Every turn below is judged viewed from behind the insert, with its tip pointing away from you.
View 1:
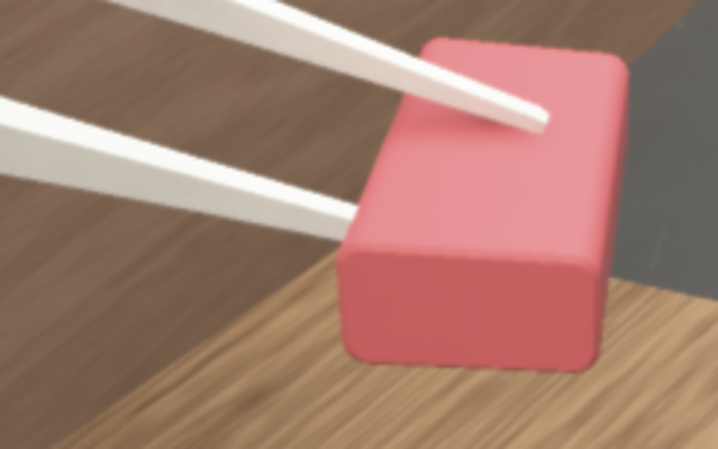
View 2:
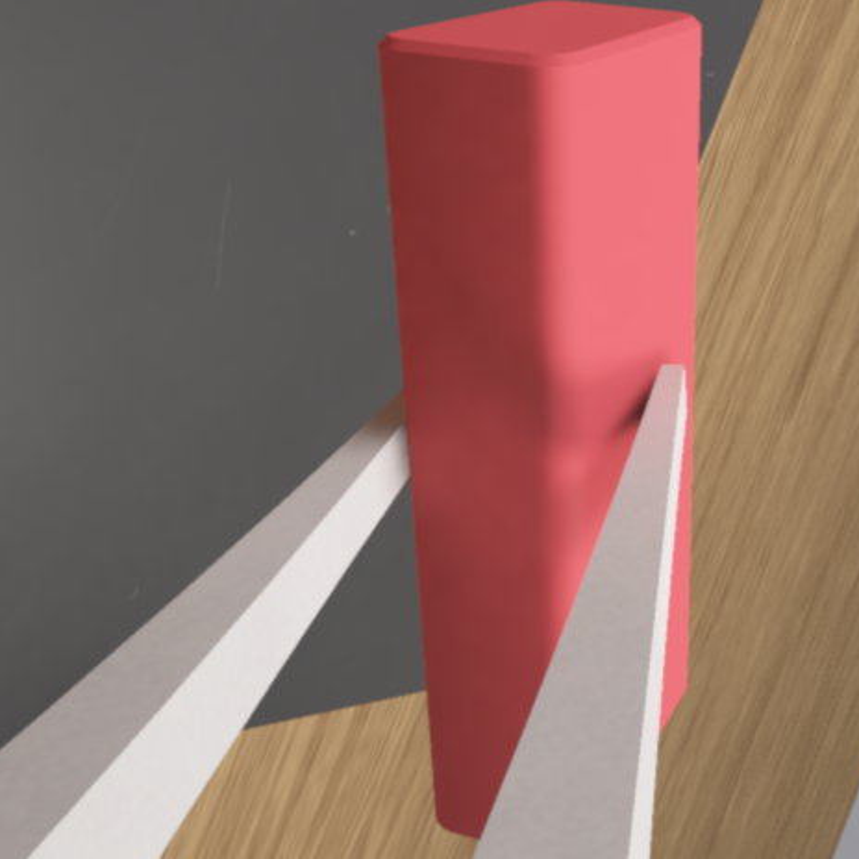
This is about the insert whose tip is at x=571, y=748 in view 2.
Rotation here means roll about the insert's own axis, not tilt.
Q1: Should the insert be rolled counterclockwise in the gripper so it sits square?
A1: Yes
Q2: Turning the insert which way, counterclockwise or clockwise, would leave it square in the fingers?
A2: Counterclockwise
